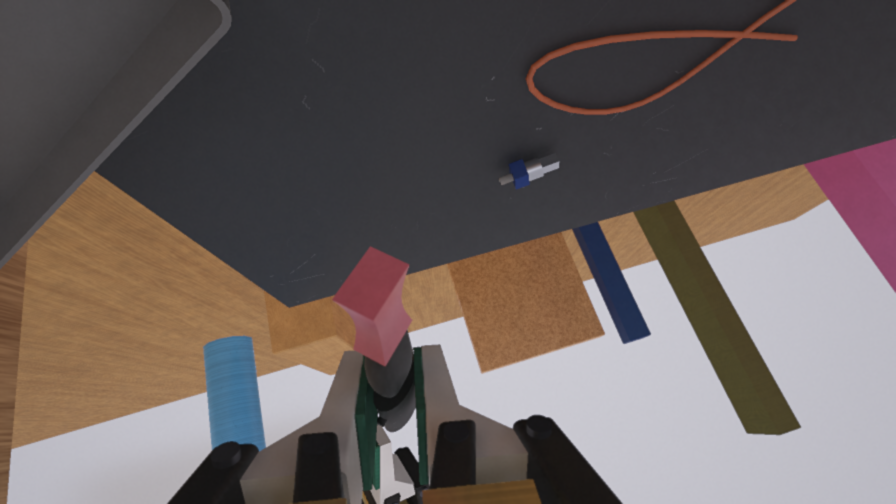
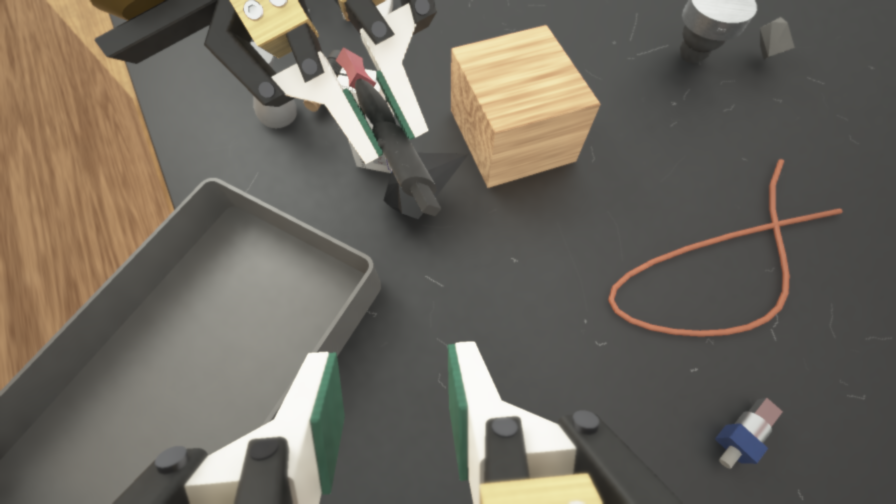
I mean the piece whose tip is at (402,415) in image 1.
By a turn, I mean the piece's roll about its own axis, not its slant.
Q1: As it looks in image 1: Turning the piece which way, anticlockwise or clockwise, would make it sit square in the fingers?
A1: anticlockwise
